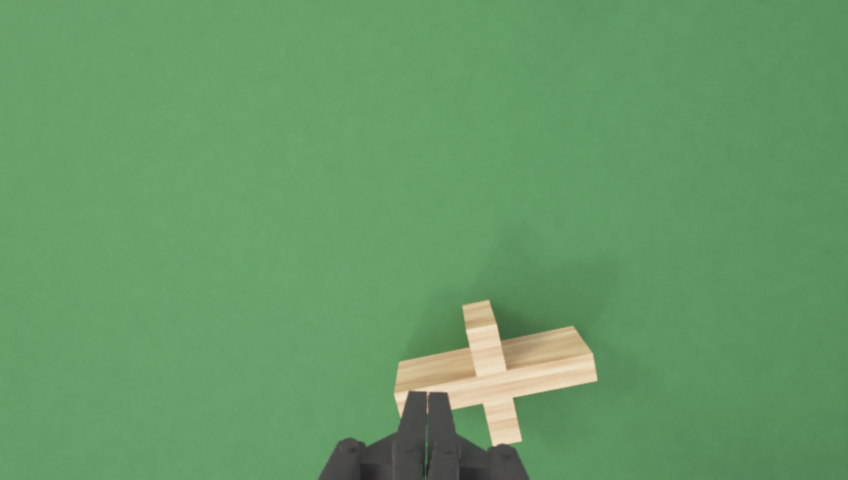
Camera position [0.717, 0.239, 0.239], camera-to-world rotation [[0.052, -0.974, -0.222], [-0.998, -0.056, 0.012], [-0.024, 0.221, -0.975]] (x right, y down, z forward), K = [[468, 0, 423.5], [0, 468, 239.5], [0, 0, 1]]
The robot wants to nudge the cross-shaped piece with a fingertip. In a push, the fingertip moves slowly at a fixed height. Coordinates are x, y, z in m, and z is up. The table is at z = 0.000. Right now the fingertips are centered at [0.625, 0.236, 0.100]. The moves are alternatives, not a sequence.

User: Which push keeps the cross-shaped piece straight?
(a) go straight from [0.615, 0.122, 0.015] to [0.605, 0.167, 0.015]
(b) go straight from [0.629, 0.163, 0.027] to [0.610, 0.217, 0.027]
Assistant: (a)

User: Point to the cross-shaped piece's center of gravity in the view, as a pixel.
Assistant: [490, 370]
